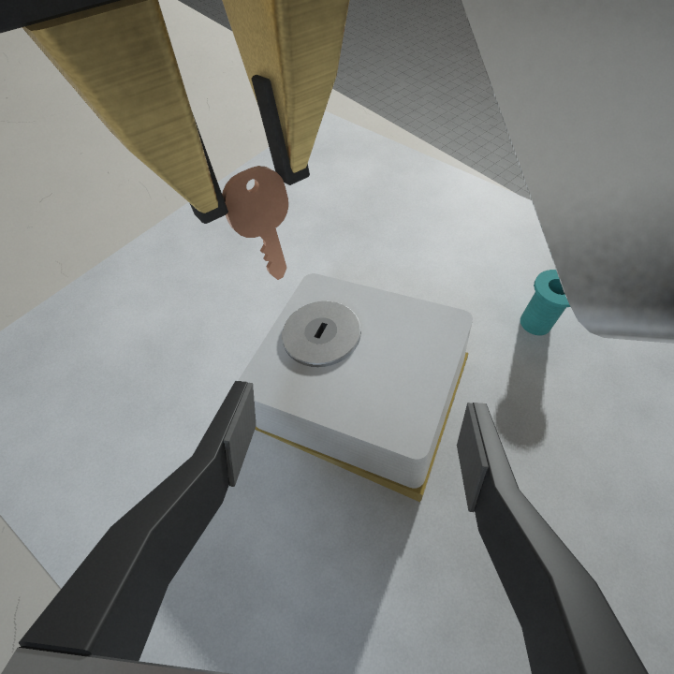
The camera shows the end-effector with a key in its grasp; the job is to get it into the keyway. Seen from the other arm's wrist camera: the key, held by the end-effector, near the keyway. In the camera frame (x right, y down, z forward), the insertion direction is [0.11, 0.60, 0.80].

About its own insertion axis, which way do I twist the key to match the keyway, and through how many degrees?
Counterclockwise, through 31 degrees.
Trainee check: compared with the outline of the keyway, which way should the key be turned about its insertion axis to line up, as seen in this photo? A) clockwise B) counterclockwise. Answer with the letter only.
B
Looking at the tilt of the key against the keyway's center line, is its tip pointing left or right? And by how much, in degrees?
Right, 1°
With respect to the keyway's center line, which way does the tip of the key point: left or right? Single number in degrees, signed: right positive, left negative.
1
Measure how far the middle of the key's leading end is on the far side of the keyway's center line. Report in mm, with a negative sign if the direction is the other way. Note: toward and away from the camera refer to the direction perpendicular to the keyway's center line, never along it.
6
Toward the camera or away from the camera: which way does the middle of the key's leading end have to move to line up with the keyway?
Toward
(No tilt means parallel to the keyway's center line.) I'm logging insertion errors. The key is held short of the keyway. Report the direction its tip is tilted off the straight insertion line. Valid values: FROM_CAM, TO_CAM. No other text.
TO_CAM
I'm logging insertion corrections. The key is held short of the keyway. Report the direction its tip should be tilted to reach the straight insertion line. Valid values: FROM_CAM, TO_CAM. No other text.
FROM_CAM
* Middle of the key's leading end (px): [279, 277]
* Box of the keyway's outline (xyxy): [313, 322, 327, 338]
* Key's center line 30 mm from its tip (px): [255, 201]
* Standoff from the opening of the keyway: 27 mm
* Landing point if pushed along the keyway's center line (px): [293, 324]
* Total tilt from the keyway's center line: 8°
